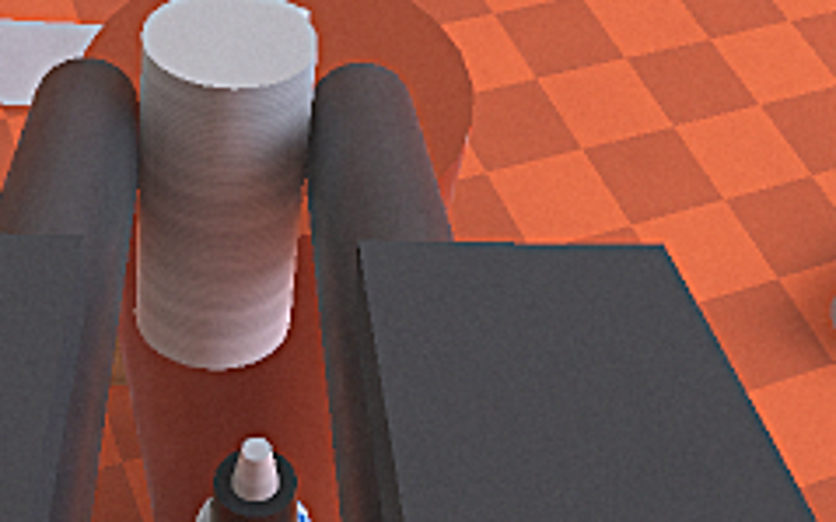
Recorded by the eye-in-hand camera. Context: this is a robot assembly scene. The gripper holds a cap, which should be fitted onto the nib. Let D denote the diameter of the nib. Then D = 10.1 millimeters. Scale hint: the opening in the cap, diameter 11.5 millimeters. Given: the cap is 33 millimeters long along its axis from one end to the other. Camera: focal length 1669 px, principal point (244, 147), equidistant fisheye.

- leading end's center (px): (212, 316)
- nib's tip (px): (256, 449)
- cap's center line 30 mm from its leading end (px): (228, 62)
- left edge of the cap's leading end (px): (135, 312)
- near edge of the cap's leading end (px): (210, 371)
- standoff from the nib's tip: 18.9 mm
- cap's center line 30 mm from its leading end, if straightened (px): (214, 93)
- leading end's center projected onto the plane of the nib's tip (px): (211, 427)
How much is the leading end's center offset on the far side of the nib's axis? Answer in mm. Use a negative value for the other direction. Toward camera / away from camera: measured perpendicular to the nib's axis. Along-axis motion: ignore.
2.7
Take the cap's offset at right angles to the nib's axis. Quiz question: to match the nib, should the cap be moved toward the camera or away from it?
Toward it
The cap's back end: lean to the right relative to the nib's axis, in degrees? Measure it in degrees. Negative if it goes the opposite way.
2.1
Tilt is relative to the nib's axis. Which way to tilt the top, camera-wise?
Toward the camera.
